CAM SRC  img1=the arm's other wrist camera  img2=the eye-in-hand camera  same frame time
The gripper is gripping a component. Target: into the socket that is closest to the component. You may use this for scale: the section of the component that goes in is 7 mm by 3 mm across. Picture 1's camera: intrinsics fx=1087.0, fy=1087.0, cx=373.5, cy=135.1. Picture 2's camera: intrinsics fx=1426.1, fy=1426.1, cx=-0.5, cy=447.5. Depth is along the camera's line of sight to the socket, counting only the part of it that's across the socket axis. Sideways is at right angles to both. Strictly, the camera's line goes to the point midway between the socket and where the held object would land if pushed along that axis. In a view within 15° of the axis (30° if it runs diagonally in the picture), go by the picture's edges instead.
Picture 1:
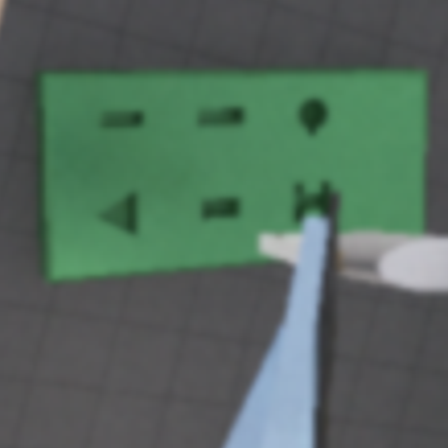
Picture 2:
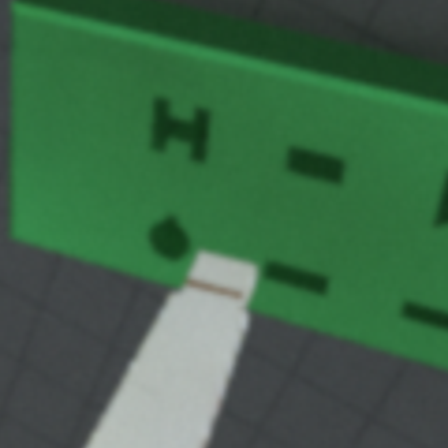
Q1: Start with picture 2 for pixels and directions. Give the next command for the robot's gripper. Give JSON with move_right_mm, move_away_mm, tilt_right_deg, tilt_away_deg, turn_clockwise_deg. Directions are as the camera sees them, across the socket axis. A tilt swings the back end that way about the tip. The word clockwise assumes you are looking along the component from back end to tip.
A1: {"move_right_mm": 1.5, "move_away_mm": 0.7, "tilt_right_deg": -8, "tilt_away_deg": -7, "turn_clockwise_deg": -1}
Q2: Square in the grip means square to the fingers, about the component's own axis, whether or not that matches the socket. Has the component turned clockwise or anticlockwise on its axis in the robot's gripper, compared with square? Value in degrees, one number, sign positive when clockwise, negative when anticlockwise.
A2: -4
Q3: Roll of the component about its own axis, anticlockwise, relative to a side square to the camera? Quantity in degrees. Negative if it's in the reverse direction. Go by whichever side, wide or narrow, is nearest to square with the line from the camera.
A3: 13
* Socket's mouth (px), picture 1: (221, 208)
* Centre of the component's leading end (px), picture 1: (279, 242)
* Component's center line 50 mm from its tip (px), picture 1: (380, 256)
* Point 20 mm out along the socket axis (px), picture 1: (255, 226)
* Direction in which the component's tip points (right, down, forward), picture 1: [-0.35, 0.06, 0.94]
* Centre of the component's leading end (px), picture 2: (227, 267)
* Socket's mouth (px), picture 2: (315, 165)
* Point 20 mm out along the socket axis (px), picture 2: (262, 239)
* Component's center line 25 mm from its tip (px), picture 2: (161, 416)
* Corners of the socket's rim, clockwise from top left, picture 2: (288, 144), (346, 159), (341, 186), (284, 171)
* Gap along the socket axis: 30 mm
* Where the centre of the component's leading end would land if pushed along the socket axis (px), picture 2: (308, 155)
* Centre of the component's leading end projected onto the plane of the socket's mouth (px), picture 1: (226, 213)
